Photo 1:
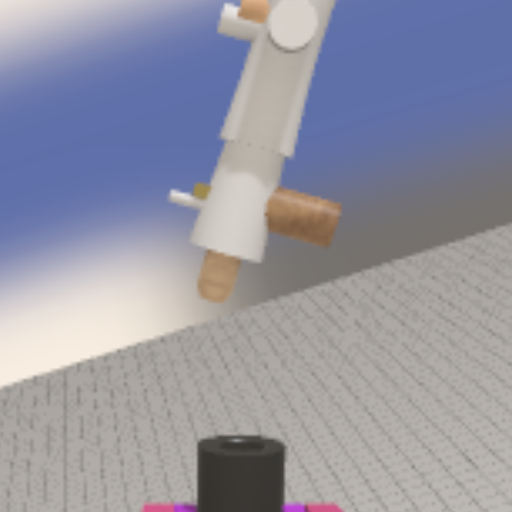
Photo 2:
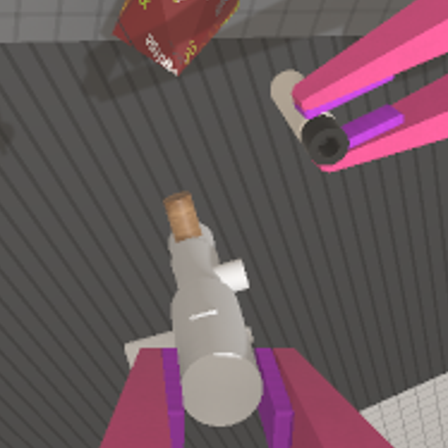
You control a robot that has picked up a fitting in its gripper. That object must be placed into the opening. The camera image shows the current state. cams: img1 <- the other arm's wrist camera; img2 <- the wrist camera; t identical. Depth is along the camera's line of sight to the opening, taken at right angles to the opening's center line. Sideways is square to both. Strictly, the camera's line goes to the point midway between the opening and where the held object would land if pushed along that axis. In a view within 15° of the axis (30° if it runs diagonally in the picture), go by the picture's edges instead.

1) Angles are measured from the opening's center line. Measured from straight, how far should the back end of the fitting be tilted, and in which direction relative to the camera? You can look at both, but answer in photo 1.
3°, toward the camera

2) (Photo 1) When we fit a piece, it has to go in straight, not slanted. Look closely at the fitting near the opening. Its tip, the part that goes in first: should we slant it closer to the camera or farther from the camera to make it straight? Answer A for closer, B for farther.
B

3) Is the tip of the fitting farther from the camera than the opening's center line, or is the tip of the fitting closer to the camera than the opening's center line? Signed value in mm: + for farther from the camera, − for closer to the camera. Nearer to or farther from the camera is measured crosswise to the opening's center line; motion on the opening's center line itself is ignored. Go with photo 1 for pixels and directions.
+35.7

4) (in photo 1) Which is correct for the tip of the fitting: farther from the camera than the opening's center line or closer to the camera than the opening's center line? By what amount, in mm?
35.7 mm farther

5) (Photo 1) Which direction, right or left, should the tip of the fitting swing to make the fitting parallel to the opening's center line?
Right

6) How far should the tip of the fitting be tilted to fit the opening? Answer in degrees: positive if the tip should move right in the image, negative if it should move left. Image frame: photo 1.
+15°

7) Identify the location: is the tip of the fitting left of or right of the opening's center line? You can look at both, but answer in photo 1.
Left
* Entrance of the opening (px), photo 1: [241, 445]
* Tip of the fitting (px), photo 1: [210, 300]
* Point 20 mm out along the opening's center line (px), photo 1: [246, 253]
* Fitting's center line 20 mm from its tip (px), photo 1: [256, 146]
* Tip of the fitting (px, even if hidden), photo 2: [189, 234]
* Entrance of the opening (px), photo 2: [329, 147]
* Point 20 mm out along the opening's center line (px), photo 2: [357, 188]
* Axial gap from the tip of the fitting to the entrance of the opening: 10.6 mm
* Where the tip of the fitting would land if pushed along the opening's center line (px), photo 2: [181, 212]
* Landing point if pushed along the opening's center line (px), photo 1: [209, 379]
